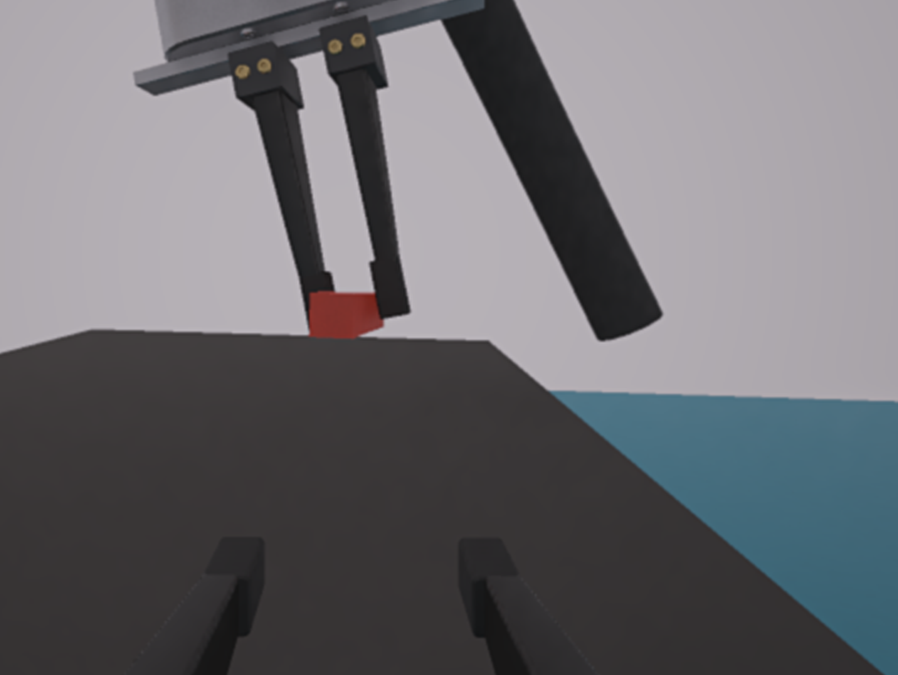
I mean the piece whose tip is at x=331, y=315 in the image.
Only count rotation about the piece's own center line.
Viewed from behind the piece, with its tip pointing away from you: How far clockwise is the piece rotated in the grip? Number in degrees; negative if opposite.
-13
